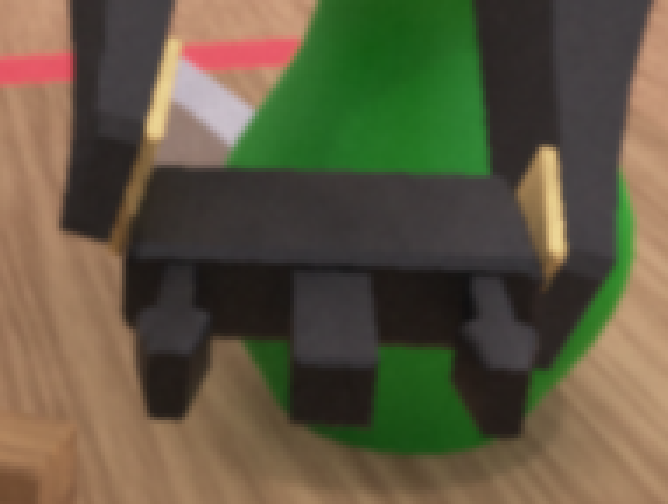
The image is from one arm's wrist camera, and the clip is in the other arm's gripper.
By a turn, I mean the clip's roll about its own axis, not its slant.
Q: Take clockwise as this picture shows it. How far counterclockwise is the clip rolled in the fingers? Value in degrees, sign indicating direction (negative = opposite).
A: 16

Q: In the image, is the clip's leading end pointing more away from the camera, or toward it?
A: toward

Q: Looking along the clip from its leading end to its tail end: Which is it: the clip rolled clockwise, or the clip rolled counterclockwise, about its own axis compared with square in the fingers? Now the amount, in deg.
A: counterclockwise, 16 deg
